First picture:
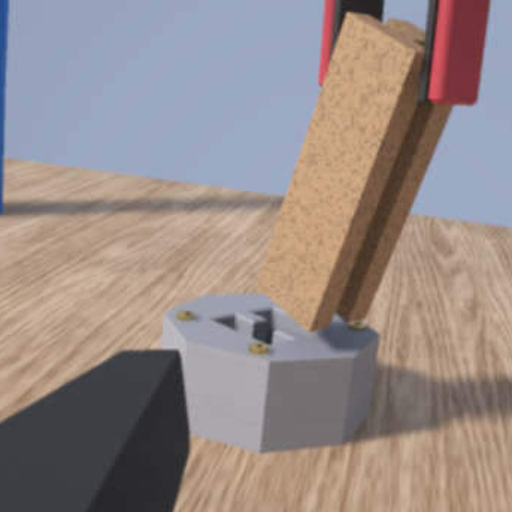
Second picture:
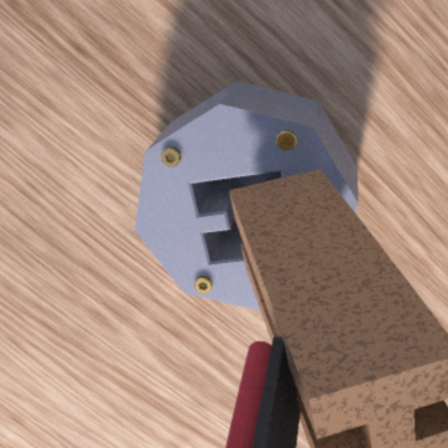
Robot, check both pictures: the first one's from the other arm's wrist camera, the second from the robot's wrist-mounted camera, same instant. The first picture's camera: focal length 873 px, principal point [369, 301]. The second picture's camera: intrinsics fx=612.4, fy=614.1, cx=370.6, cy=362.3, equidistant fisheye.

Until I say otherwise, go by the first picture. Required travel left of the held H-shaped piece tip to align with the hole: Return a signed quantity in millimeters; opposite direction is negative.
+12.7
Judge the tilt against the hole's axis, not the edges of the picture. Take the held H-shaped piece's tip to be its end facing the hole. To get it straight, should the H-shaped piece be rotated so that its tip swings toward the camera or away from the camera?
Toward the camera
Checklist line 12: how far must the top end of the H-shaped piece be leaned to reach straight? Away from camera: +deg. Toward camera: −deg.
13°
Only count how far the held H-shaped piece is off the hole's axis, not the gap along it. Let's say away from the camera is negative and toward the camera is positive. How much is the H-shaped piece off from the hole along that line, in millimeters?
+7.7 mm
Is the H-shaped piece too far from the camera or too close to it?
Too close to the camera, by 7.7 mm.
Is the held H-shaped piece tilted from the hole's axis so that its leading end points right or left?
Left
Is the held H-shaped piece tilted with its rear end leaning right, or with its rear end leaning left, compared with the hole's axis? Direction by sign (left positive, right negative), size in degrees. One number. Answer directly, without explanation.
-12
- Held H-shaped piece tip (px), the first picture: [311, 302]
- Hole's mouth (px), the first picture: [270, 324]
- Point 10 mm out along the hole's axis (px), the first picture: [273, 296]
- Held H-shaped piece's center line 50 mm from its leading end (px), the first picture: [361, 168]
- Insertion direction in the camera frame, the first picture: [-0.13, 0.95, 0.27]
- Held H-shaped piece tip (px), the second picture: [282, 221]
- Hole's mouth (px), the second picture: [243, 219]
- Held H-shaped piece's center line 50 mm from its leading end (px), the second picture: [327, 308]
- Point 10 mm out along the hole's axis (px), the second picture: [238, 233]
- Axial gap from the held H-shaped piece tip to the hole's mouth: 11.7 mm
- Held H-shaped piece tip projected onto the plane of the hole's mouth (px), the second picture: [286, 204]
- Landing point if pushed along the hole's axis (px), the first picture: [307, 335]
